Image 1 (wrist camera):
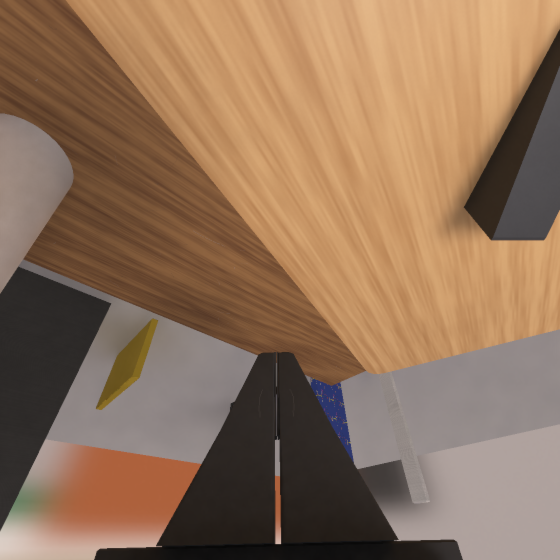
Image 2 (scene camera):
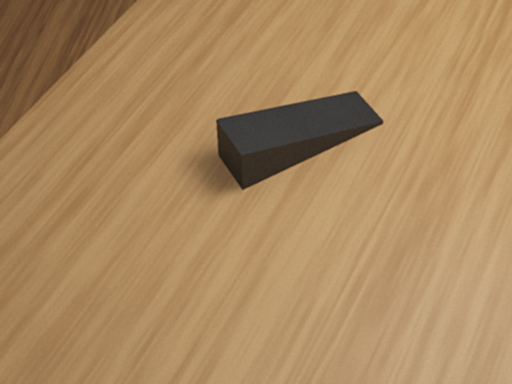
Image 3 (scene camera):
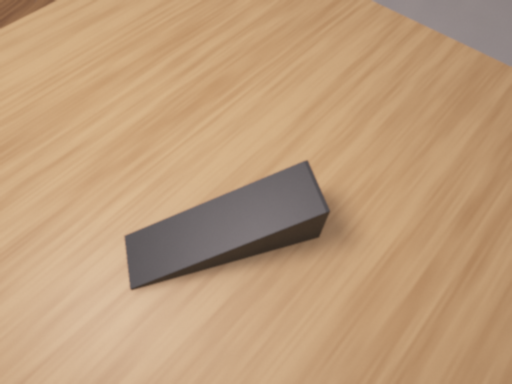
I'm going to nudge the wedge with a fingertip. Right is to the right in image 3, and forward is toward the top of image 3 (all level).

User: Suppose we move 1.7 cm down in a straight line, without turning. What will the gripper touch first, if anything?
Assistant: Nothing
